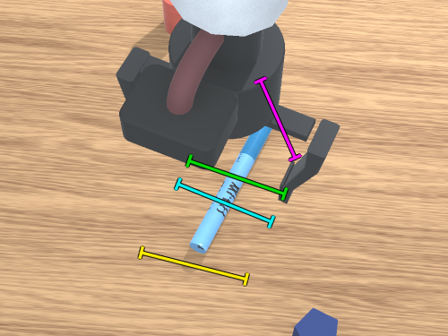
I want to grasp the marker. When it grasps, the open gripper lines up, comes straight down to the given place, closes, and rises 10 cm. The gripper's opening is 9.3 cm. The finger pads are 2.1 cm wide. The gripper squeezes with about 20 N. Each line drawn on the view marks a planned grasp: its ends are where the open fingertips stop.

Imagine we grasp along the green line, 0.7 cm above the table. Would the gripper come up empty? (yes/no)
no
